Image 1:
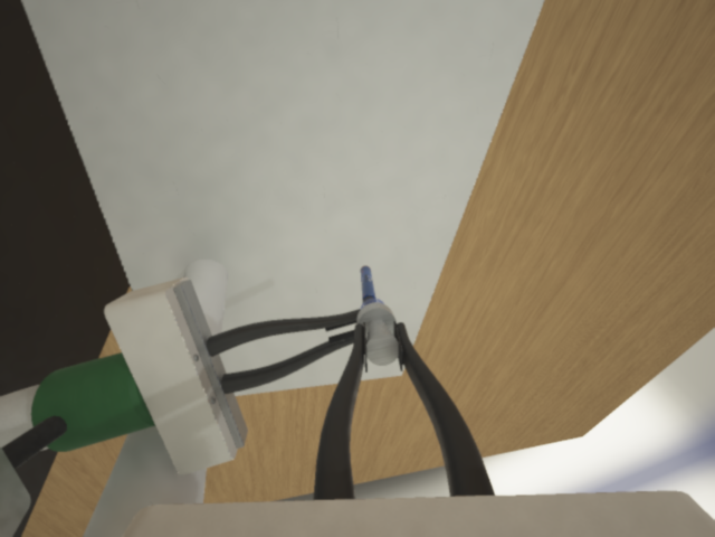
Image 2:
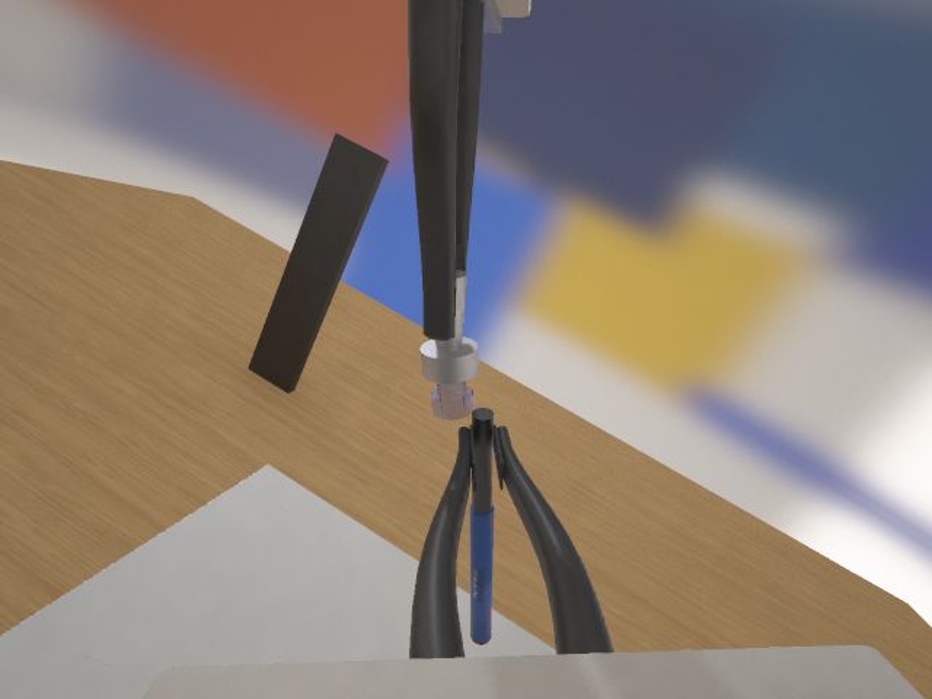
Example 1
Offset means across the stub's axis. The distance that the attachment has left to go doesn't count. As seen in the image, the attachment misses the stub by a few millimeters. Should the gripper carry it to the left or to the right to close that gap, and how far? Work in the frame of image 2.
To the right, 13.6 mm

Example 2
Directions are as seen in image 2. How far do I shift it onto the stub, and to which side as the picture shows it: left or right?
13.6 mm to the right

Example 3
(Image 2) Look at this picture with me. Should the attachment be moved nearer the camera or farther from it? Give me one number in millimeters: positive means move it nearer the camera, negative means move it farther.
+3.2 mm

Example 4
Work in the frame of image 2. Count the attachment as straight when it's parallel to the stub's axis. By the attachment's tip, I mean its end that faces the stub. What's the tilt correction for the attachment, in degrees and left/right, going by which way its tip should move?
2° left

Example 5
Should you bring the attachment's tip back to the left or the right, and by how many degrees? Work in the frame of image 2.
The left, 2°

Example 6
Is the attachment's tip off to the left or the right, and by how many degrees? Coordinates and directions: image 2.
The right, 2°
